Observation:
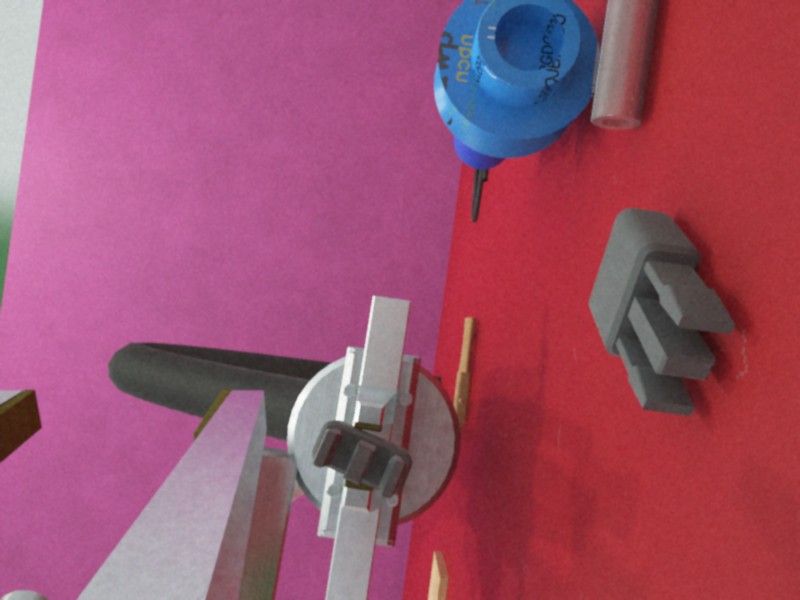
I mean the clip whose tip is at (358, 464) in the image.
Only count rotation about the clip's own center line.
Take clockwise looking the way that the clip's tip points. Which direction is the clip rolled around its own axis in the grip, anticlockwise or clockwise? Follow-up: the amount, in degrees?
15 deg anticlockwise

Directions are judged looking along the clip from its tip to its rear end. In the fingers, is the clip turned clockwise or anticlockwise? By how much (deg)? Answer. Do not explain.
15 deg clockwise

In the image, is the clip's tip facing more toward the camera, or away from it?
Toward
